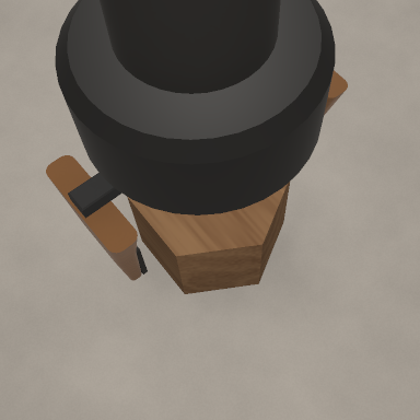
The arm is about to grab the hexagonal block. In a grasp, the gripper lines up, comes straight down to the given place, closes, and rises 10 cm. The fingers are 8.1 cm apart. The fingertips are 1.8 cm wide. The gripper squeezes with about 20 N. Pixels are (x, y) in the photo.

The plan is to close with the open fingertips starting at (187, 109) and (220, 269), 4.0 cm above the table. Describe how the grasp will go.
It's held firmly, and lifts cleanly.
